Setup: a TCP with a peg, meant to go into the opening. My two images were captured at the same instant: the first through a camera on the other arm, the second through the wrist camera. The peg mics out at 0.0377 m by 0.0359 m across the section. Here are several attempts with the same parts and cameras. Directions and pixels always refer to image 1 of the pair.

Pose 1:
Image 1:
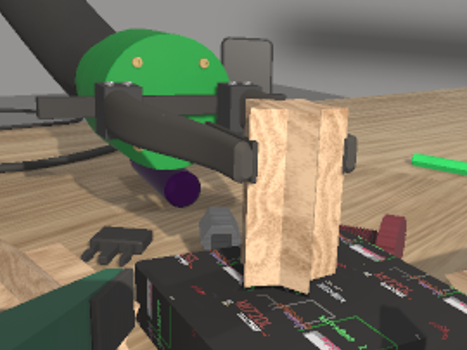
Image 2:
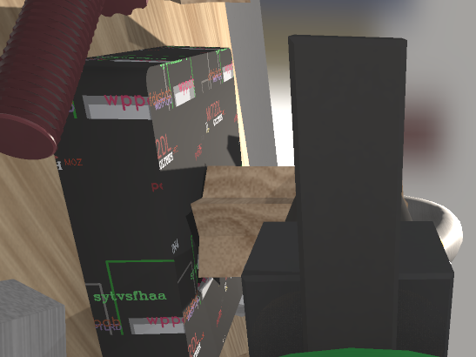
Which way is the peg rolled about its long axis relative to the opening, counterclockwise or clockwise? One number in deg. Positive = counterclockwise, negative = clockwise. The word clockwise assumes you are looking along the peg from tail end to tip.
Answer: -5
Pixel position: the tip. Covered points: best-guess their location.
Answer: x=284, y=273
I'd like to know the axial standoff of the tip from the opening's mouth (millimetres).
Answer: 0.1

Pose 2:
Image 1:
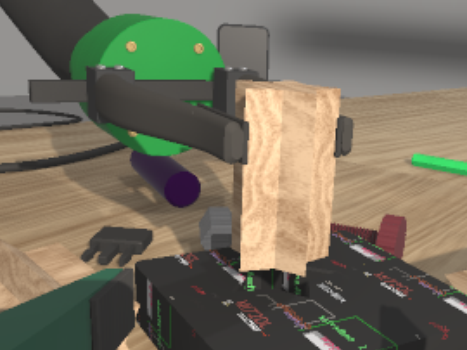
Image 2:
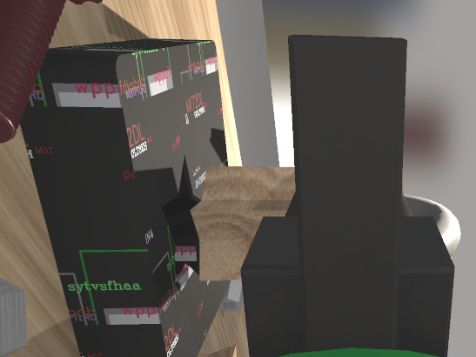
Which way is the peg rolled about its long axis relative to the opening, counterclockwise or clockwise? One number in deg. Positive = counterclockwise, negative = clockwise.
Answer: 0
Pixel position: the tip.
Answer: x=277, y=257
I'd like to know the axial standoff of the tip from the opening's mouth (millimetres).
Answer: 6.7

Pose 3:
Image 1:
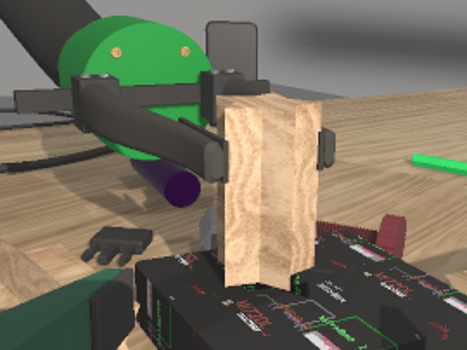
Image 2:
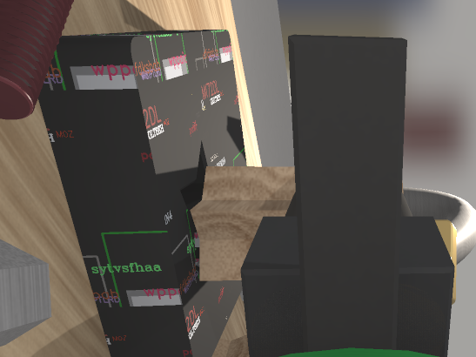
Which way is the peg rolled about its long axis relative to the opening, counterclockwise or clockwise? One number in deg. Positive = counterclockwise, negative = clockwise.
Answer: 0
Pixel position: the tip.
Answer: x=263, y=269
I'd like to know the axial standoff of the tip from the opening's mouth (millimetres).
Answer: 1.1

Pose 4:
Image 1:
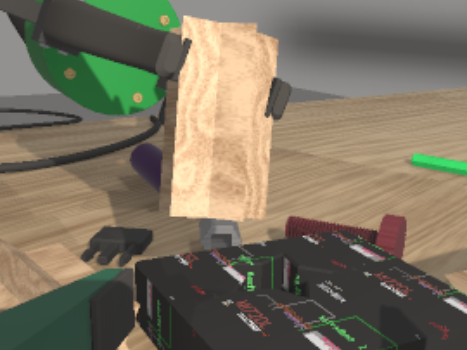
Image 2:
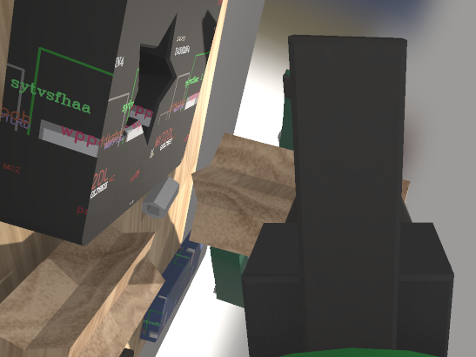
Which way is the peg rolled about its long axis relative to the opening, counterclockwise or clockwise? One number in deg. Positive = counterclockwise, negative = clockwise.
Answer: +7
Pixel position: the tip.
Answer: x=210, y=215
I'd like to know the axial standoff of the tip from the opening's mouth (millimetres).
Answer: 25.8

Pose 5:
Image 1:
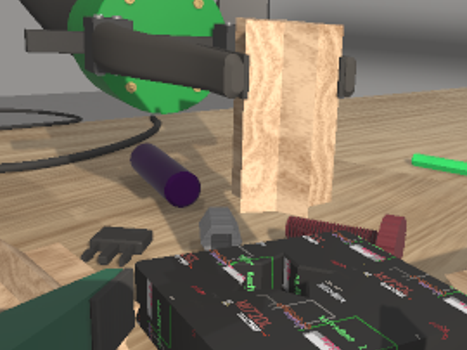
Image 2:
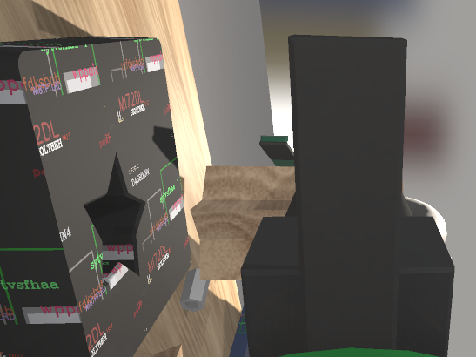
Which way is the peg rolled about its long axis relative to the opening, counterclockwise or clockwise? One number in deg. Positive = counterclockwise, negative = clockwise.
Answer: 0
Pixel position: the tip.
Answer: x=279, y=202
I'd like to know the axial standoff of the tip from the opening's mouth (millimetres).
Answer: 28.2

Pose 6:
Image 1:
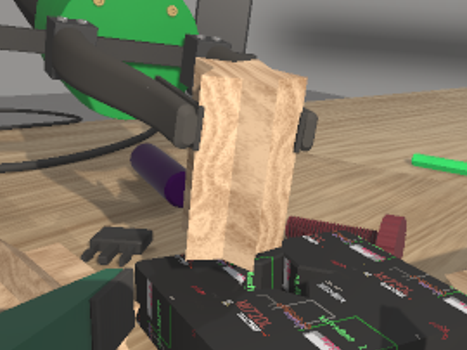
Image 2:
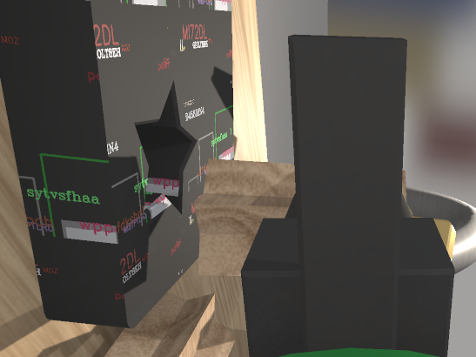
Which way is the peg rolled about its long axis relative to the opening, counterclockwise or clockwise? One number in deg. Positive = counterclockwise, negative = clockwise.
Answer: 0
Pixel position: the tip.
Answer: x=228, y=245
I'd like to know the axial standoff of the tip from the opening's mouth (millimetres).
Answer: 13.1
